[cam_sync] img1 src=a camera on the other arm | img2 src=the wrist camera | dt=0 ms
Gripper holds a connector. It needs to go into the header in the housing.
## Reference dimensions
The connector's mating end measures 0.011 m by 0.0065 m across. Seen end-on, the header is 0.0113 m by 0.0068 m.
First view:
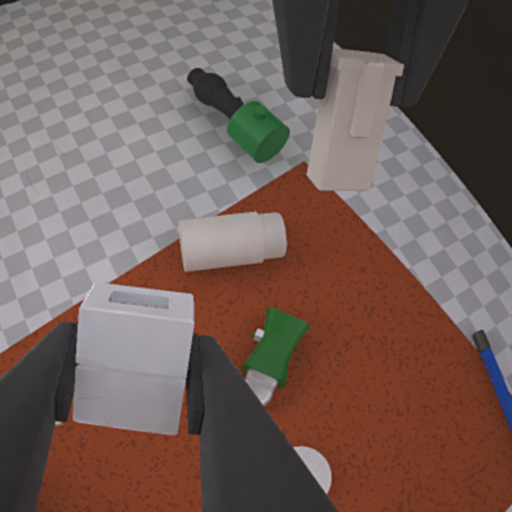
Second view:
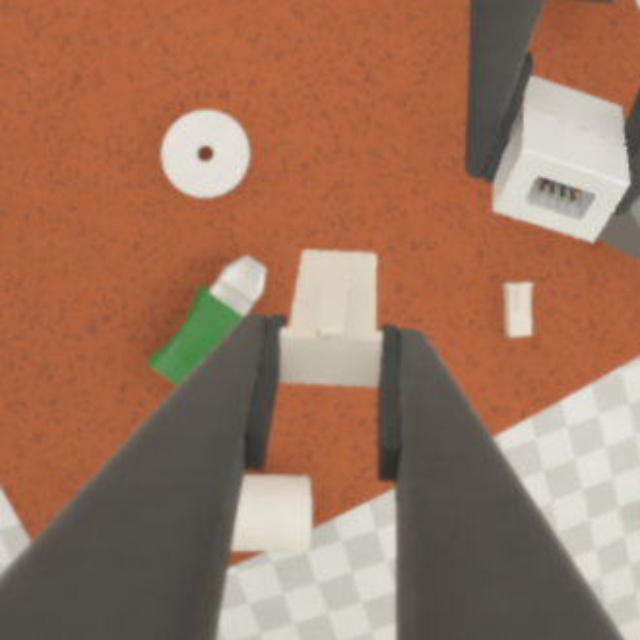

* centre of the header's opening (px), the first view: (140, 299)
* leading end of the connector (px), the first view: (338, 183)
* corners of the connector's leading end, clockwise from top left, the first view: (305, 175), (355, 175), (370, 191), (318, 191)
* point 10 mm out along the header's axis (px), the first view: (146, 247)
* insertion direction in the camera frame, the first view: [-0.11, 0.95, 0.31]
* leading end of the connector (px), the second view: (338, 269)
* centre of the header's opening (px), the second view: (559, 198)
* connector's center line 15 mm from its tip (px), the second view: (333, 321)
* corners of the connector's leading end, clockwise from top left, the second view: (302, 249), (376, 252), (373, 290), (302, 287)
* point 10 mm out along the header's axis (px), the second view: (560, 238)
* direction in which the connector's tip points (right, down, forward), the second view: [0.01, -0.47, 0.88]
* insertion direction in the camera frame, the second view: [0.16, -0.74, 0.66]
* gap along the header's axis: 26.0 mm
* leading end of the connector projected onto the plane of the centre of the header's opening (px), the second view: (366, 160)
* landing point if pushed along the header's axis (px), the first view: (313, 313)
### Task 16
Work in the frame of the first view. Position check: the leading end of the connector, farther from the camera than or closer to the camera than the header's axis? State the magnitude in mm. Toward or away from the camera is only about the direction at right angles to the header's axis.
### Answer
8.8 mm farther
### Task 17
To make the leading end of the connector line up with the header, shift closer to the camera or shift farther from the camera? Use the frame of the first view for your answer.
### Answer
closer
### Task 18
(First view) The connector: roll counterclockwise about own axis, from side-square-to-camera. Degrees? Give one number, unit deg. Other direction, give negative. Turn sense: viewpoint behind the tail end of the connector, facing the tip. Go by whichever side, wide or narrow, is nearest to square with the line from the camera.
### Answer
30
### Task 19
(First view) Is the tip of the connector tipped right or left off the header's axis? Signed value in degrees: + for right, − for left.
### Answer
1
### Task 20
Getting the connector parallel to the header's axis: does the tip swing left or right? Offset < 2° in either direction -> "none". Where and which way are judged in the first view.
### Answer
none
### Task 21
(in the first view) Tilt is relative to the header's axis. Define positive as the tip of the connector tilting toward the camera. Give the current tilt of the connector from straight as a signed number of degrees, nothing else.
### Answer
-22
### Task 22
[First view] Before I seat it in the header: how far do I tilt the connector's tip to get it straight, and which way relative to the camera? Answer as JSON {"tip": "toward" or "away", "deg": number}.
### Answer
{"tip": "toward", "deg": 22}
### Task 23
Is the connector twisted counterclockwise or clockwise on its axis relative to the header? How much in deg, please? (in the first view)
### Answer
13° counterclockwise
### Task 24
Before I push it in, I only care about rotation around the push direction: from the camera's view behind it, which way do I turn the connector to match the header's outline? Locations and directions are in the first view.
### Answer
Clockwise
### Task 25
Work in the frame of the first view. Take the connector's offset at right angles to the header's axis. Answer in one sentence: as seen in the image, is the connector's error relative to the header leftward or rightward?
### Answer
Its error is rightward.
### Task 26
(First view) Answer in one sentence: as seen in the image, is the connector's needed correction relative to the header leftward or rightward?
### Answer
Its needed correction is leftward.
